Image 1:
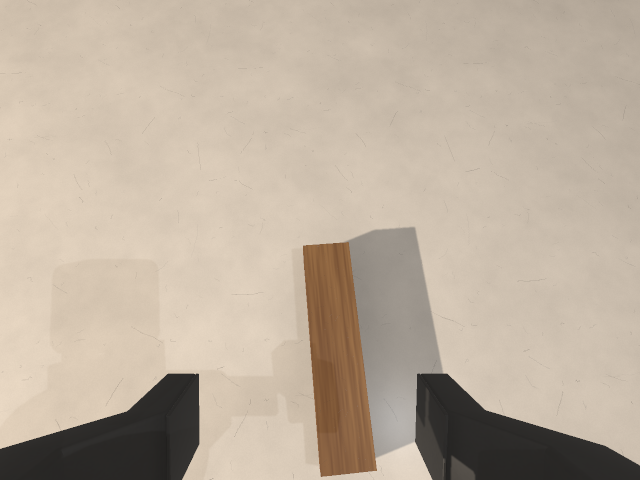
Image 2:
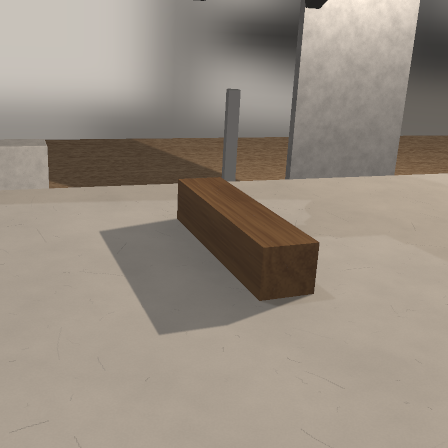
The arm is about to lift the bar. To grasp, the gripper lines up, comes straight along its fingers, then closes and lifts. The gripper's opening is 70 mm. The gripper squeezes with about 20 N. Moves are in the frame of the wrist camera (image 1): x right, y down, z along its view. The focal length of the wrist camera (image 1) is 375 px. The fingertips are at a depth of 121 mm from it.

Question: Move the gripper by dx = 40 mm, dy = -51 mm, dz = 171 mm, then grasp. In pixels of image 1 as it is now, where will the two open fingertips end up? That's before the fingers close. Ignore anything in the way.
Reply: [321, 243] and [411, 244]

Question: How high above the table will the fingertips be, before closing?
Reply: 22 mm

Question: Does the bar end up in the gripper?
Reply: No
